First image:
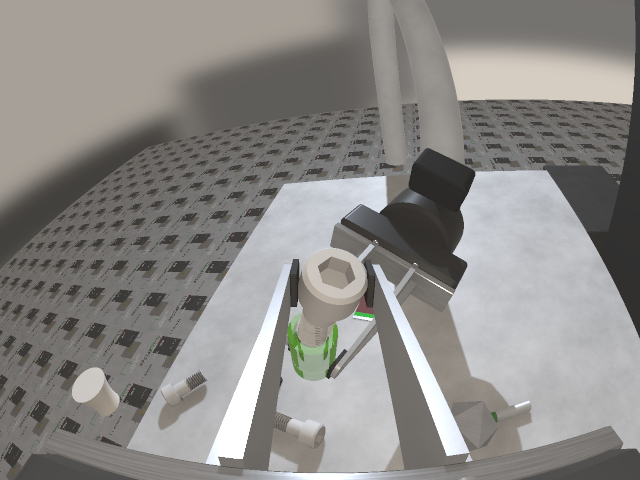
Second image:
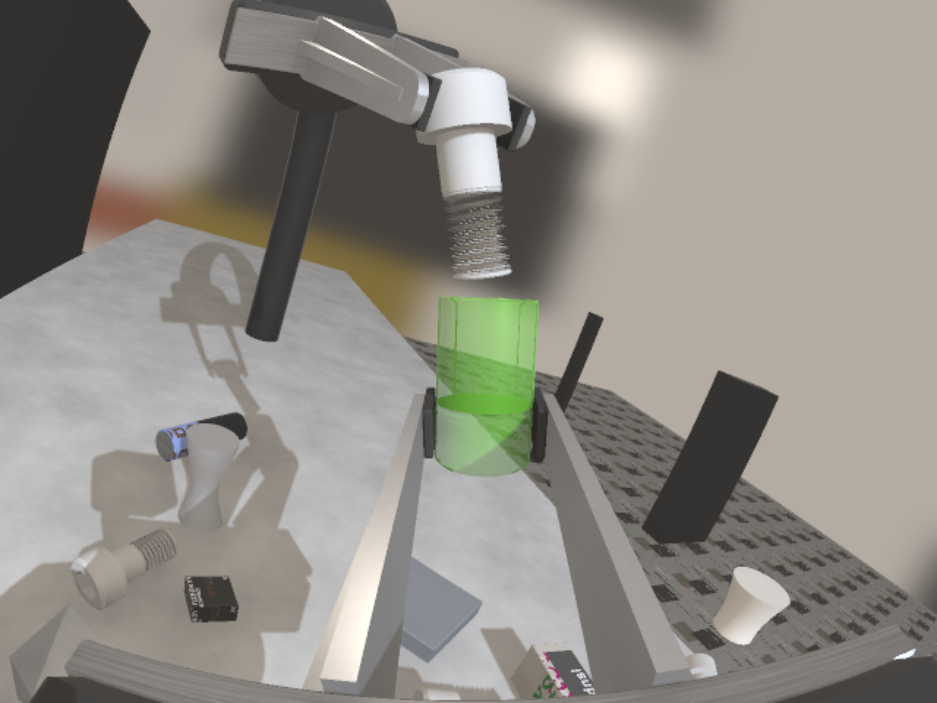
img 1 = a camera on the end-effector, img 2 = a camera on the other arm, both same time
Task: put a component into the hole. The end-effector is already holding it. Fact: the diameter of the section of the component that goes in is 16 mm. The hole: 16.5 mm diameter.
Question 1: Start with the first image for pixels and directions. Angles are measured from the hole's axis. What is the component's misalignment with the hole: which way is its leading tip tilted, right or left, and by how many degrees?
Left, 10.6 degrees
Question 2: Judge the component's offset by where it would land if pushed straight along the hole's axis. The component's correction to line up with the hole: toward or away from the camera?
Away
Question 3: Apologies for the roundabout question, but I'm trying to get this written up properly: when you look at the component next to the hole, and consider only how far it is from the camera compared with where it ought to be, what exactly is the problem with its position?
It's too close to the camera
